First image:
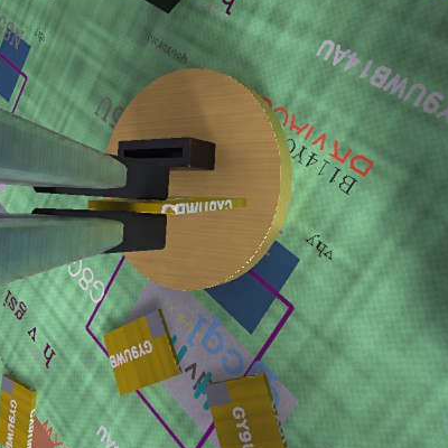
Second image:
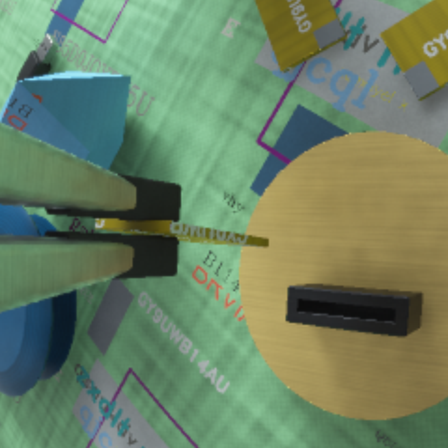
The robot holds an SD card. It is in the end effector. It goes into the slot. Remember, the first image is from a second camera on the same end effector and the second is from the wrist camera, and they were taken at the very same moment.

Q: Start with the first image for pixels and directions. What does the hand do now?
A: Tilt the SD card's tail end 3 degrees toward the top of the picture and 3 degrees further from the camera, pivoting on its leading end. Shift the SD card 12.3 mm toward the top of the picture and 29.5 mm further from the camera. Then slide it straight in.

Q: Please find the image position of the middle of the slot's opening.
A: (151, 153)

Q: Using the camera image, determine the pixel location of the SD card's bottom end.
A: (207, 201)

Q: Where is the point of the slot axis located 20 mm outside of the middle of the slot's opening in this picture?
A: (104, 145)

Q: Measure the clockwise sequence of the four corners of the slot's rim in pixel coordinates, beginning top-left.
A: (123, 149), (182, 147), (181, 156), (123, 158)

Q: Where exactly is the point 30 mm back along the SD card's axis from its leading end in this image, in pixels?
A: (135, 206)

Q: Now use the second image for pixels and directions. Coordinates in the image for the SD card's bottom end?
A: (229, 240)

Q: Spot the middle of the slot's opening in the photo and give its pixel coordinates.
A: (343, 310)

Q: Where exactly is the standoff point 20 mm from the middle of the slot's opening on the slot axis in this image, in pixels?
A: (305, 320)

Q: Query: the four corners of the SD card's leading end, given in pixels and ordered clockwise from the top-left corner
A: (194, 234), (269, 238), (268, 247), (193, 242)

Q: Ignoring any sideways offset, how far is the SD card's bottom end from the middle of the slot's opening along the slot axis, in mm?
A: 8.0 mm

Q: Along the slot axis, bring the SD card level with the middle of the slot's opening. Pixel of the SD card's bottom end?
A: (247, 242)

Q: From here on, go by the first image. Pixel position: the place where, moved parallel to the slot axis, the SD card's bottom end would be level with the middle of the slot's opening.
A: (223, 201)

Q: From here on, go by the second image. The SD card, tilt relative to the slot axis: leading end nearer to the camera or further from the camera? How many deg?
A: Nearer, 3 degrees

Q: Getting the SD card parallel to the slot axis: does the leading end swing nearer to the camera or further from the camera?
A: Further
